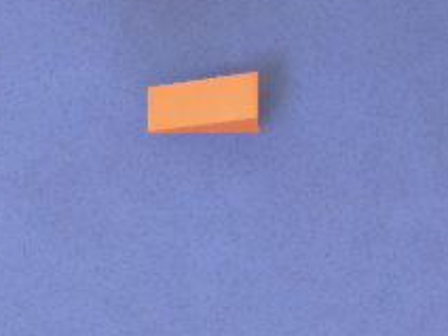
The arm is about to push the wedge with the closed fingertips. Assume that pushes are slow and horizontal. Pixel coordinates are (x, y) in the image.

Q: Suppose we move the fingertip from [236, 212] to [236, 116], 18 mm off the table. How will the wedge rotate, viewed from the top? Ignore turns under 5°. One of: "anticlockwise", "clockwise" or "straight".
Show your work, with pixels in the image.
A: In the image, it goes mostly up.
The center of mass is at [217, 105]. Projected to the push's height, it's at [216, 100].
The push's line passes right of the center of mass.
Pushing up, right of the center of mass, turns it counterclockwise.
Answer: anticlockwise
